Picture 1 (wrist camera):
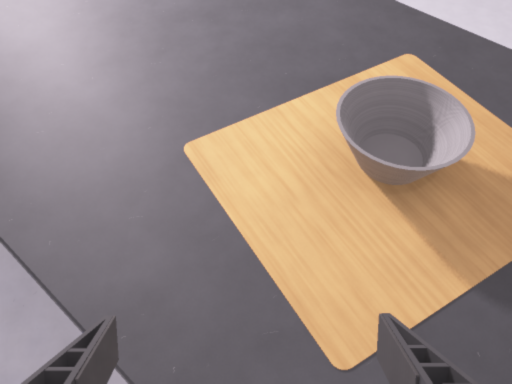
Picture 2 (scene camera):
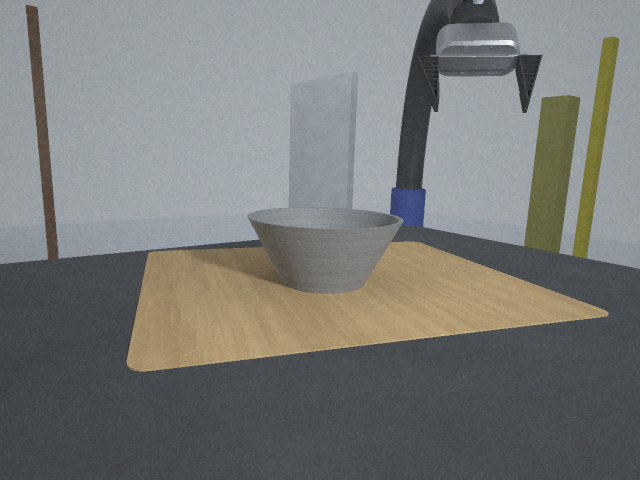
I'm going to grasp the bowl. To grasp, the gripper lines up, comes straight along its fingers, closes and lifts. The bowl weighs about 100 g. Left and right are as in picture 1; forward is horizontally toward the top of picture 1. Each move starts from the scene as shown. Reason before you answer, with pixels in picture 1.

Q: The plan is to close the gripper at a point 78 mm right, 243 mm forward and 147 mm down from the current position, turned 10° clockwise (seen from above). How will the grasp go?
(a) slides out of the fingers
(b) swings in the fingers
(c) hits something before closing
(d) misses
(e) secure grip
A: Open fingertips: [283, 137] and [385, 149]
Their height above the table: 15 mm
Way in: a finger hits the bowl at [397, 168].
Answer: c

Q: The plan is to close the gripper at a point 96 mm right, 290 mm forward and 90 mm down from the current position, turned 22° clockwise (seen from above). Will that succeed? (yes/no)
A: Open fingertips: [306, 50] and [410, 75]
Their height above the table: 72 mm
Way in: clear.
Between the pads: nothing. They close 17 mm to the side of it.
Answer: no
